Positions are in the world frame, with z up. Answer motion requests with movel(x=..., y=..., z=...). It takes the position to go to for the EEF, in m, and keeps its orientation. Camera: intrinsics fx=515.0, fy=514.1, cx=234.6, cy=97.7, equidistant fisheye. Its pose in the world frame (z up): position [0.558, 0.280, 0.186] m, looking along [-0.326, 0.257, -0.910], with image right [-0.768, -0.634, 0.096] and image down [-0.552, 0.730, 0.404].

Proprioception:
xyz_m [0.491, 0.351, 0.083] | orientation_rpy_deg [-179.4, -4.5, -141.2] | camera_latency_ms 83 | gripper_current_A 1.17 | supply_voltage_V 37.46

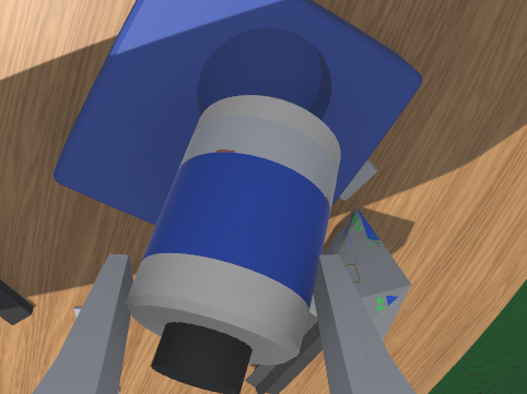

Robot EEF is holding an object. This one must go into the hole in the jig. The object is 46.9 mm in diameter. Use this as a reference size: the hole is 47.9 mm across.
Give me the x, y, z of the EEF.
[0.491, 0.351, 0.083]
